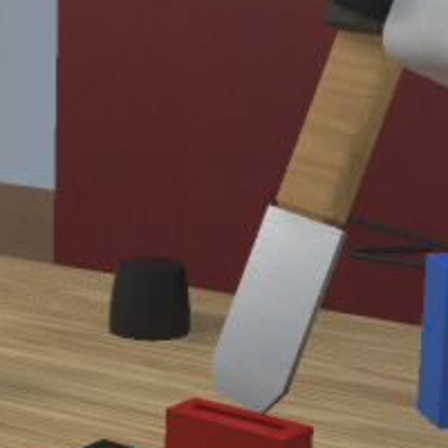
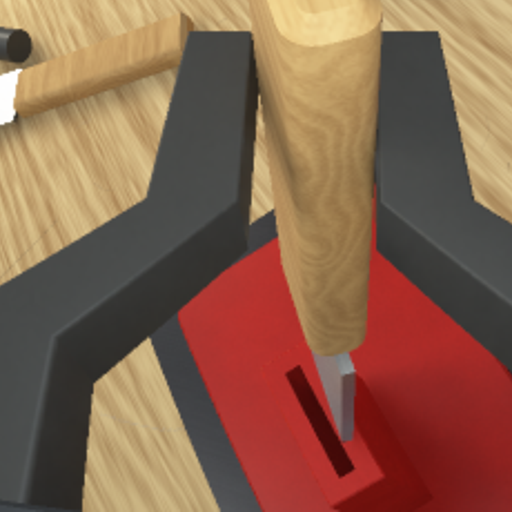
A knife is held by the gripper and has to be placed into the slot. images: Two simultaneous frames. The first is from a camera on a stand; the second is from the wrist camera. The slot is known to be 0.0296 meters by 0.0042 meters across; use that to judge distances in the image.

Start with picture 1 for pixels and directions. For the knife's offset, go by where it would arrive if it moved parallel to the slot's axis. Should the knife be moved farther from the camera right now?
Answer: No
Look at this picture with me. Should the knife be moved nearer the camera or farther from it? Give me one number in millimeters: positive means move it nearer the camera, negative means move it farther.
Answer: +6 mm
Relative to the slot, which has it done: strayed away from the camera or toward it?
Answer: away
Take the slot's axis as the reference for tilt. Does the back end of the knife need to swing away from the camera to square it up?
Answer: No
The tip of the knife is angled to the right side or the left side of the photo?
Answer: It is angled to the left side.
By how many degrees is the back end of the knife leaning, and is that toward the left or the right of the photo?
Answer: 18°, toward the right.
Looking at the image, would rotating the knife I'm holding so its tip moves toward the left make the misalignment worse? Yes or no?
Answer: Yes
